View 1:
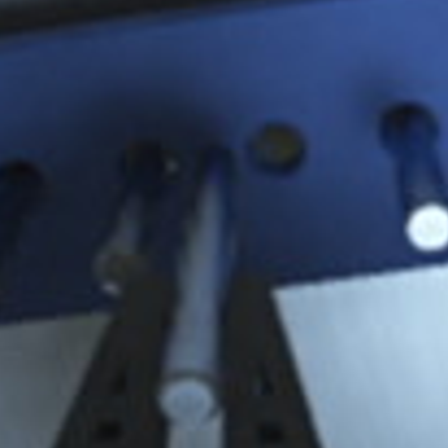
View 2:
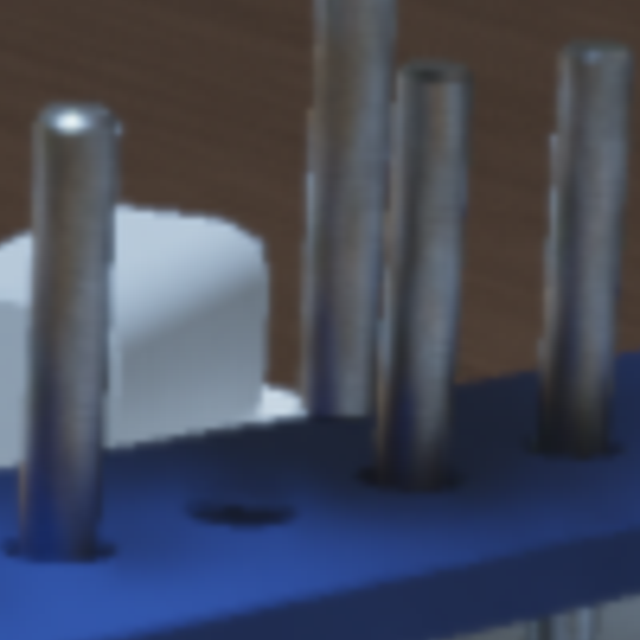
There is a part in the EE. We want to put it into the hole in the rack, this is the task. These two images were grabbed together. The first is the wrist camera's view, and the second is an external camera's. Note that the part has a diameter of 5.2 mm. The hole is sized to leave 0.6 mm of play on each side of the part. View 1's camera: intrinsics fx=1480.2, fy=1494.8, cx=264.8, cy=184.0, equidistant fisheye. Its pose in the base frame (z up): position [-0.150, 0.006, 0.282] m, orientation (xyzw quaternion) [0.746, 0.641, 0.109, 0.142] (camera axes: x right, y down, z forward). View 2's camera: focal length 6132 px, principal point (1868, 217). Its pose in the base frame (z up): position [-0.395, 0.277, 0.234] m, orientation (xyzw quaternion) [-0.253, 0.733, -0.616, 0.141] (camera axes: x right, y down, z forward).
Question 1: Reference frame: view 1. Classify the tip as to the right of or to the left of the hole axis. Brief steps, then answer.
Tip at (216, 163), hole at (277, 150)
Gap along the axis ≈ 6.1 mm
Pushed straight in, it lands at (218, 145)
Its miss has a component of 58.9 px to the left
Scale that way ≈ 8.58 px/mm
Offset = 58.9 / 8.58 = 6.9 mm
Answer: Left

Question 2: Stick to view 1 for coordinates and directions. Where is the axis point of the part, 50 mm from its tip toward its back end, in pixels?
(191, 373)

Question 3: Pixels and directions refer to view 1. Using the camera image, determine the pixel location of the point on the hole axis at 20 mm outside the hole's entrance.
(275, 214)

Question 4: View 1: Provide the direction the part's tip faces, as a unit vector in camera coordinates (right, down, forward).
[0.01, -0.35, 0.94]

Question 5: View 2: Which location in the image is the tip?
(336, 415)

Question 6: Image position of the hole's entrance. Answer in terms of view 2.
(240, 511)

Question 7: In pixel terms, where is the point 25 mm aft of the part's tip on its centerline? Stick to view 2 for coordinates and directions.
(354, 56)

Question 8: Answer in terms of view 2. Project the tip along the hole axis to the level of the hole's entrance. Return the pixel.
(331, 502)
